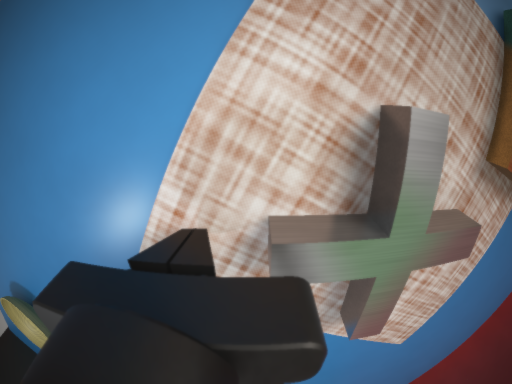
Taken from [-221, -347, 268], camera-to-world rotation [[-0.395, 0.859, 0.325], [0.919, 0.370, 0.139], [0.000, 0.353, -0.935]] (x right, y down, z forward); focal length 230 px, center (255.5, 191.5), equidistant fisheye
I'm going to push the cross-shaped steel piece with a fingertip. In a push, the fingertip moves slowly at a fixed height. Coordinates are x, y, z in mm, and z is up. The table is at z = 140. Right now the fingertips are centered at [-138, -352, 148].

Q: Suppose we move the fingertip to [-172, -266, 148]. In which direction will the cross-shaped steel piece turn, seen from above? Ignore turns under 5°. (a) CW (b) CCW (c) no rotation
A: c

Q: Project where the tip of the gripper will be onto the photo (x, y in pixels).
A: [341, 238]

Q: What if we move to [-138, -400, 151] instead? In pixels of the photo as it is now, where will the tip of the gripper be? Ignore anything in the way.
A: [126, 209]

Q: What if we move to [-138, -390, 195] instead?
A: [102, 255]
